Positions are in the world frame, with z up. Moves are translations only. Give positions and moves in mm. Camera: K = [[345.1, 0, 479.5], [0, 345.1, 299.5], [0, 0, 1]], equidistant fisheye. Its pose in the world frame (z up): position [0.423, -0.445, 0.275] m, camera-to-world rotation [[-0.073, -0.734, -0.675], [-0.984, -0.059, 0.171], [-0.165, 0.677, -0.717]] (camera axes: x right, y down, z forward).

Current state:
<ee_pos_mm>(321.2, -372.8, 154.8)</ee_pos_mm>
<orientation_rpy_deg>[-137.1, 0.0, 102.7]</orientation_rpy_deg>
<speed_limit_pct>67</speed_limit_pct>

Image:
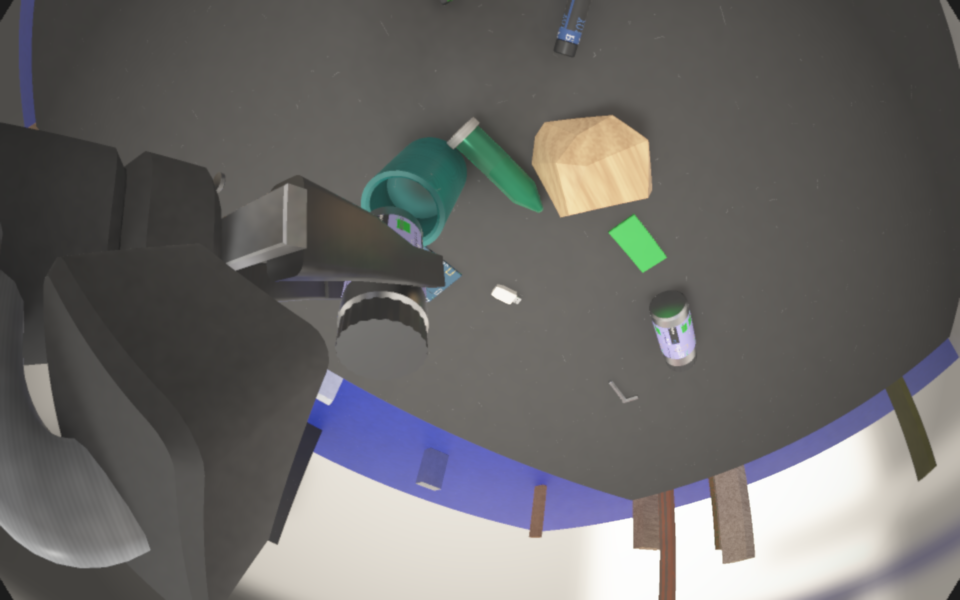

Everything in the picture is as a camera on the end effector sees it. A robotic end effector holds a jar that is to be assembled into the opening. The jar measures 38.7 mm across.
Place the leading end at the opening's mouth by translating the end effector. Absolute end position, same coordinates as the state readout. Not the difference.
(323.4, -372.1, 131.4)

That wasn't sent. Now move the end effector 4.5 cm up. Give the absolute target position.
(321.2, -372.8, 199.8)

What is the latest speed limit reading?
67%
